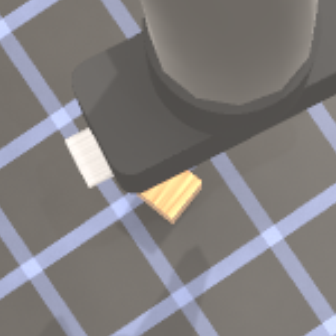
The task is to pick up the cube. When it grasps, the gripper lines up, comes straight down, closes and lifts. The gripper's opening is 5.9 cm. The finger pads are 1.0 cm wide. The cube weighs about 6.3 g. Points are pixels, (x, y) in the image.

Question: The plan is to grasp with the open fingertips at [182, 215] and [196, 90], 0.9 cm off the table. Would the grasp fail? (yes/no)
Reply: yes
